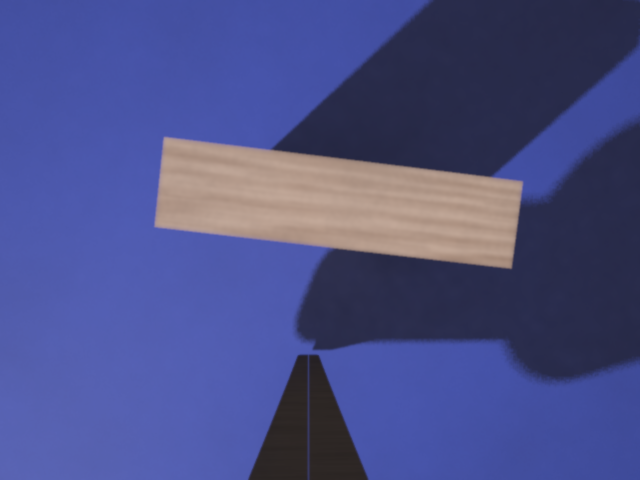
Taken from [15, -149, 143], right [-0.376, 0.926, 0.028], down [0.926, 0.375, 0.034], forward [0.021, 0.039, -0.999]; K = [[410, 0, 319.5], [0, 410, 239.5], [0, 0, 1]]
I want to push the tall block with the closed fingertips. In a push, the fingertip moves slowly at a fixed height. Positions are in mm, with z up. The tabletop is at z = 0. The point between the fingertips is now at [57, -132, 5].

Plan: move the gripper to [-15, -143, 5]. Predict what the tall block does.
It slides, and turns counterclockwise by about 45° (seen from above).
